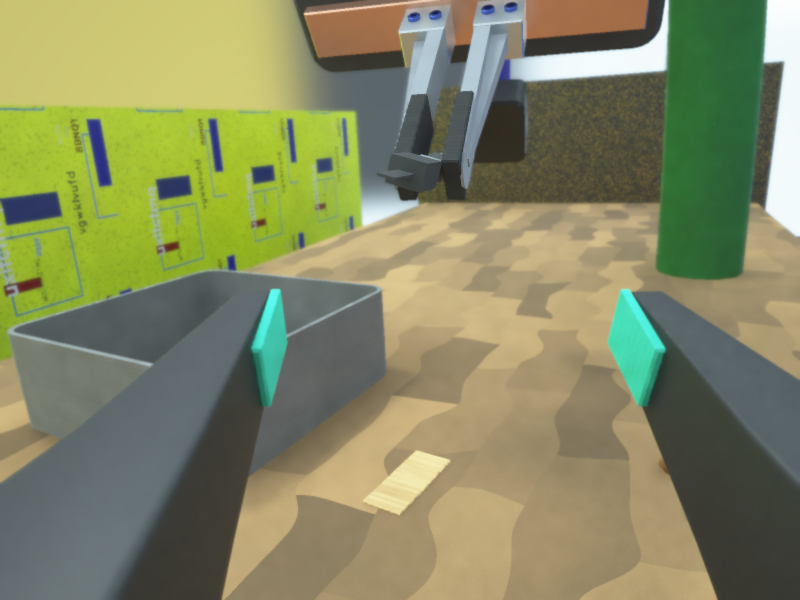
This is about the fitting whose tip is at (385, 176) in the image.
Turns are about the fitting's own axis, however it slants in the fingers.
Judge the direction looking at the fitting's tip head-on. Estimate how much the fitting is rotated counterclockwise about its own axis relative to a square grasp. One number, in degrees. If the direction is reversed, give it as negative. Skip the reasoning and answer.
-17
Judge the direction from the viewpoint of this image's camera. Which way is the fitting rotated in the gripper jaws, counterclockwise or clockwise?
clockwise
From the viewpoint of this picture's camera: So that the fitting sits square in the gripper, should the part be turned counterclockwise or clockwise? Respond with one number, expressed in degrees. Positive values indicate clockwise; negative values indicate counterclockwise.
-17
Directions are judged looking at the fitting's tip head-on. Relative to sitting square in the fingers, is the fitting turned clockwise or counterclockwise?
clockwise
